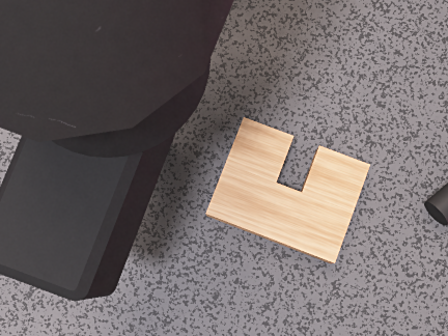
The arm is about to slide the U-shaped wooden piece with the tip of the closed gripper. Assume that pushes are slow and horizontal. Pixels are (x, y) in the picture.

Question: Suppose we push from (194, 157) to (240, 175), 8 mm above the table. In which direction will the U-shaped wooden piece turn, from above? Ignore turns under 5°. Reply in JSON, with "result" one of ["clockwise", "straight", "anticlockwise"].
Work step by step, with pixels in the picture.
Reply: In the picture, it goes mostly right.
The center of mass is at (286, 193).
The push's line passes through the center of mass.
Pushing right, through the center of mass, slides it with almost no turn.
Answer: {"result": "straight"}
